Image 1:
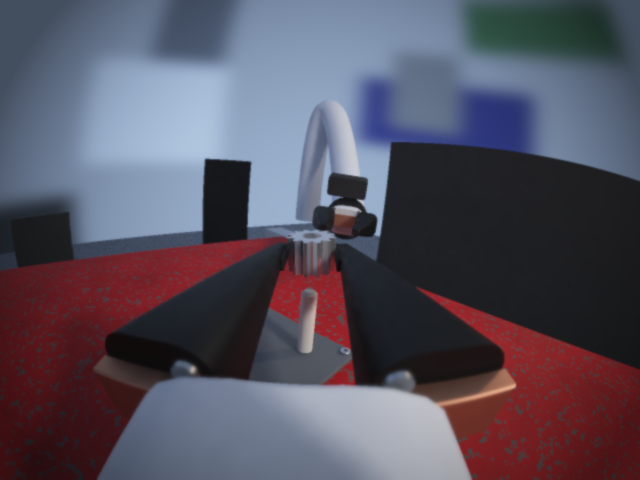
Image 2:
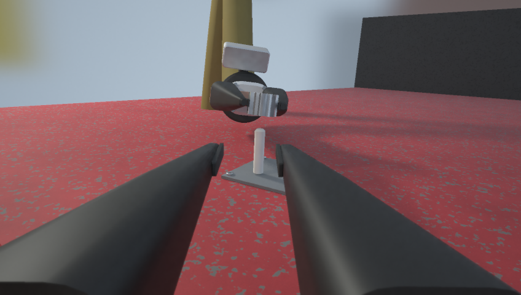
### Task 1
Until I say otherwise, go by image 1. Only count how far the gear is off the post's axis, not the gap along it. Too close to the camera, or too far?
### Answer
Too far.
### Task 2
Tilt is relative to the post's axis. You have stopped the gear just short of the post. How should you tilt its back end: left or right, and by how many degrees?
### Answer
Right, 4.6°
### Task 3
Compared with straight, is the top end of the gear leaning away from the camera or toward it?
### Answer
Toward
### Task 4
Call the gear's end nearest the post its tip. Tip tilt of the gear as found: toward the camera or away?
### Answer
As found, the tip is tilted 3.8° away from the camera.
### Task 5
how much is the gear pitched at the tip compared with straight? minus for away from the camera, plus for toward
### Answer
-3.8°
